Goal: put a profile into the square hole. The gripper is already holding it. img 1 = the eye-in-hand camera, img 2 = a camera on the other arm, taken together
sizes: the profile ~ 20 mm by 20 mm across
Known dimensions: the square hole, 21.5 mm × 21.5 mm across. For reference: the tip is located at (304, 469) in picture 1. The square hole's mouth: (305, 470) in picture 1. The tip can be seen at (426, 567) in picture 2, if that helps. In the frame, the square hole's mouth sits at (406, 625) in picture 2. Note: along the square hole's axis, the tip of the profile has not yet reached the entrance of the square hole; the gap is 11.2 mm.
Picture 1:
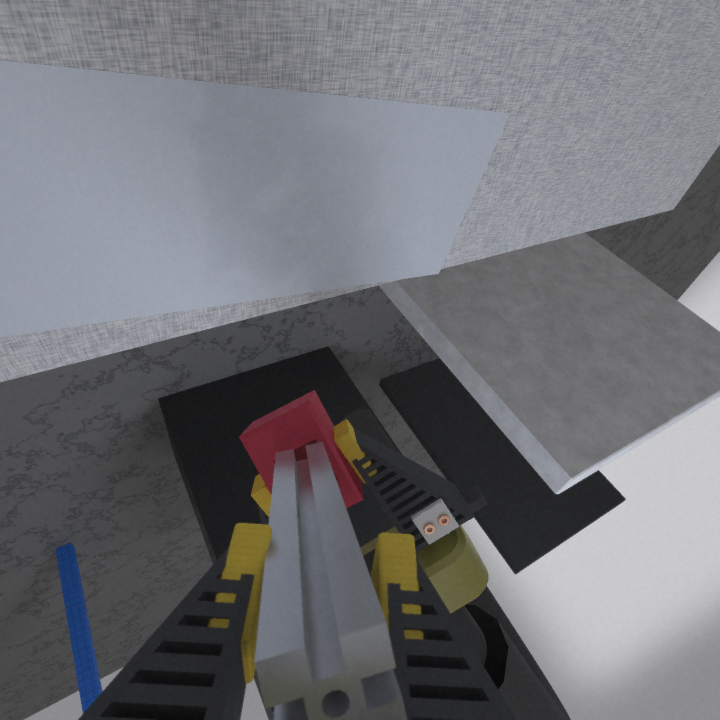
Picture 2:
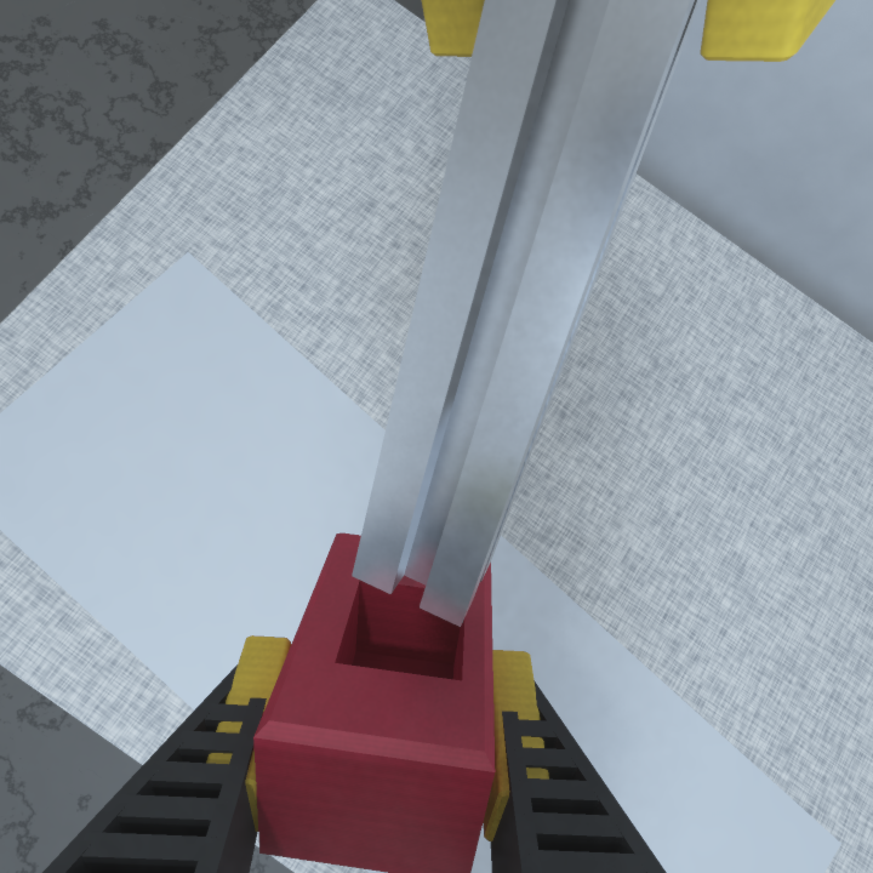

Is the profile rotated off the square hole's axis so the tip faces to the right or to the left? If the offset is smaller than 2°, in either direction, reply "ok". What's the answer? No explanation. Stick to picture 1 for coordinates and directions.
Left

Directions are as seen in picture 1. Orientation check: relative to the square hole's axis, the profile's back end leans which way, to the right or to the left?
Right

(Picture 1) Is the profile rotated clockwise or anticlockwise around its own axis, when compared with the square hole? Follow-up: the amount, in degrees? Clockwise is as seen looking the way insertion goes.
Clockwise, 16°

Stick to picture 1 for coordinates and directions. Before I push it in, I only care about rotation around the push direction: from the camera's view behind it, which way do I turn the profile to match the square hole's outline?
Counterclockwise

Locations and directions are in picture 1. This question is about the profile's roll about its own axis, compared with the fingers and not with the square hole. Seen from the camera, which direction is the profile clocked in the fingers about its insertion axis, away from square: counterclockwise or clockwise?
counterclockwise

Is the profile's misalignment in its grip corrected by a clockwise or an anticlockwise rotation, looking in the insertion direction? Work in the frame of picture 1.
Clockwise

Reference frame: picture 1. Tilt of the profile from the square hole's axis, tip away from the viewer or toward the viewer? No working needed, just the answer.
Away

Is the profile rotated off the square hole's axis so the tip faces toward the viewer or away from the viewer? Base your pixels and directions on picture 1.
Away

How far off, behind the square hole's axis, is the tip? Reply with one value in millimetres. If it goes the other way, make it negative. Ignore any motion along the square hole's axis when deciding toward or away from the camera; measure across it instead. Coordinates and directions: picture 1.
-4.0

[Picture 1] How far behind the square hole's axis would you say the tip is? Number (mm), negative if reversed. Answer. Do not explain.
-4.0
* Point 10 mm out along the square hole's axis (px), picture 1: (303, 478)
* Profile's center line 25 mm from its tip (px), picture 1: (306, 488)
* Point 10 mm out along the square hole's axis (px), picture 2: (411, 582)
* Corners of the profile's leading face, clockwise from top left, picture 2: (398, 519), (491, 559), (460, 627), (351, 576)
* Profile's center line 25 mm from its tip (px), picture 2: (462, 449)
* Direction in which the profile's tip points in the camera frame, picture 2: [-0.24, 0.86, 0.45]
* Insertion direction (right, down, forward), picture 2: [-0.11, 0.89, 0.44]
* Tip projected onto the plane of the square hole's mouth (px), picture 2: (420, 614)
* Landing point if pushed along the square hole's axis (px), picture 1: (306, 461)

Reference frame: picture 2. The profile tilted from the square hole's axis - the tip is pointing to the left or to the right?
Left

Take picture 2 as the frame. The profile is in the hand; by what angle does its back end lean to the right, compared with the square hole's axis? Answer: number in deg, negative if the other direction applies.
8
